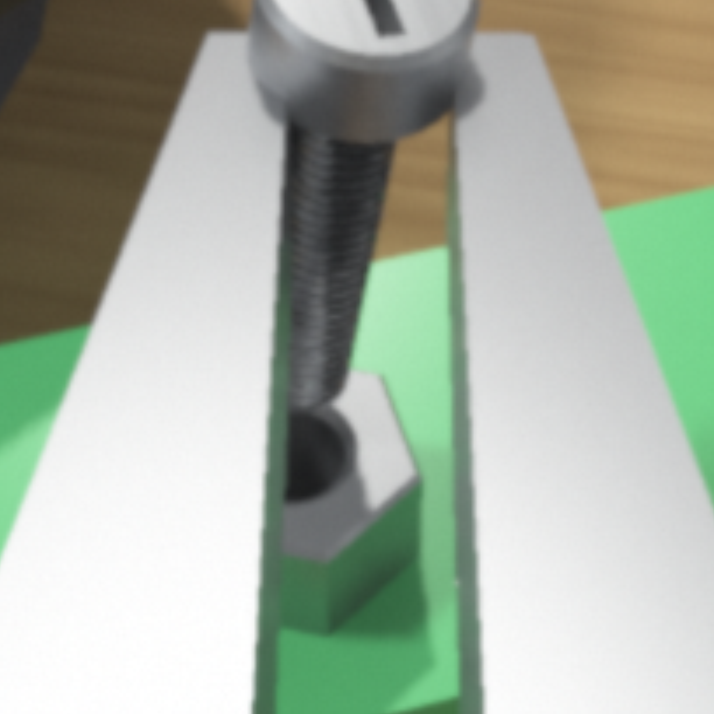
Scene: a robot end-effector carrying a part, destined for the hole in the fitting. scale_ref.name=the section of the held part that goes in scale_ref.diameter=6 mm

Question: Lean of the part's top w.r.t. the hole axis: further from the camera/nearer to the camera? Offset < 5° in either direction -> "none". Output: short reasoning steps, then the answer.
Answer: If it were straight, the part would be seen about 39° from end-on
It's seen about 37° from end-on
Its top leans 39 - 37 = 2° nearer to the camera, so its tip points further from the camera
Final answer: none

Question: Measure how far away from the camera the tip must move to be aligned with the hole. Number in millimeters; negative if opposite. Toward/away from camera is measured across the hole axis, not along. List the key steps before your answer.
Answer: Tip at (299, 375), hole at (289, 448)
Gap along the axis ≈ 2.6 mm
Pushed straight in, it lands at (300, 402)
Its miss has a component of 46.0 px further from the camera
Scale that way ≈ 13.26 px/mm
Offset = 46.0 / 13.26 = 3.5 mm
Final answer: -3.5

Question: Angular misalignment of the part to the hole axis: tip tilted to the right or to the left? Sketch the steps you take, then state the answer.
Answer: Tip at (299, 375)
30 mm back along its center line: (362, 25)
If it were straight, that would be at (290, 9)
The difference has a component of 71.6 px to the right
At about 19.58 px/mm, that's 71.6 / 19.58 = 3.7 mm
Its top leans asin(3.7 / 30) = 7° that way, so its tip points to the left
Final answer: Left

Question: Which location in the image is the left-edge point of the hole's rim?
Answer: (232, 450)

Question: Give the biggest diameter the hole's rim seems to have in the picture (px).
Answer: 114 px

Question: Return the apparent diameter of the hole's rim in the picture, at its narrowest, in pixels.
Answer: 91 px

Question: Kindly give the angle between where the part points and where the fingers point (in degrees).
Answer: 80°

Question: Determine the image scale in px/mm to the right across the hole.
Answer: 16.7

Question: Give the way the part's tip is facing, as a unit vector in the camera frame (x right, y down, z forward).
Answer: [-0.14, 0.66, 0.74]

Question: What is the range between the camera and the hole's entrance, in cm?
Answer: 14.8 cm

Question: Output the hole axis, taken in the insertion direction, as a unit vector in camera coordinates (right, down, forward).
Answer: [-0.02, 0.69, 0.73]

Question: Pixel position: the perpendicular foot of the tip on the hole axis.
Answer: (288, 422)
